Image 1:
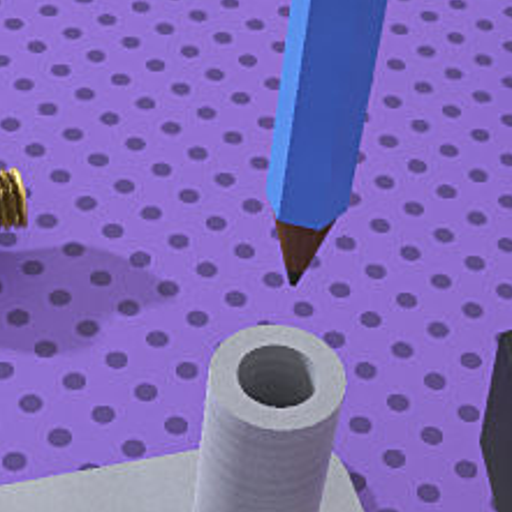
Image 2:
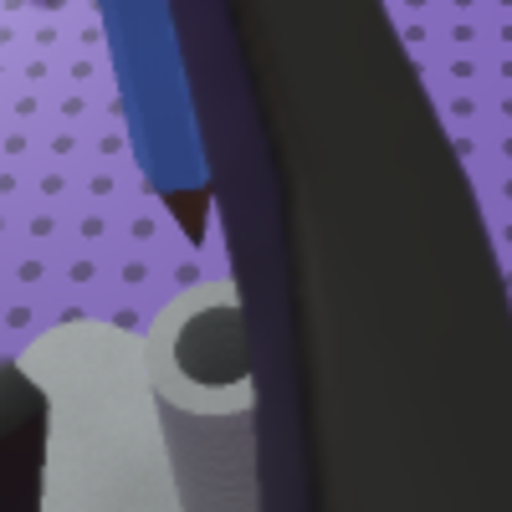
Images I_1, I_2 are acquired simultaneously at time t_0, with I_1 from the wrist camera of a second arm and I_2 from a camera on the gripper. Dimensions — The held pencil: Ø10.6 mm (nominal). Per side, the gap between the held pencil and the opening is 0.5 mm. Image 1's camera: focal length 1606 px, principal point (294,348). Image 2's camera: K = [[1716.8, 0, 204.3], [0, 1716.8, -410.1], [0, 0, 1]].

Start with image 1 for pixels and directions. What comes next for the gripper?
It's lined up and straight, so slide it straight in.
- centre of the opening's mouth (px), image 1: (277,375)
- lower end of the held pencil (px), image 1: (293,283)
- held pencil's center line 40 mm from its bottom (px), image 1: (332,42)
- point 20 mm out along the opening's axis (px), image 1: (293,278)
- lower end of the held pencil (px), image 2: (198,244)
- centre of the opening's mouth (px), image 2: (219,345)
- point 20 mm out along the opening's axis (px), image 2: (197,240)
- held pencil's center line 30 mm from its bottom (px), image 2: (160,67)
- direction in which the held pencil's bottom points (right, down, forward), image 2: [0.14, 0.86, 0.50]
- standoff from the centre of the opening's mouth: 19.2 mm
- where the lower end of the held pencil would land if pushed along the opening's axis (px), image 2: (219,345)
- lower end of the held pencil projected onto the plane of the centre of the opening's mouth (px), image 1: (277,375)
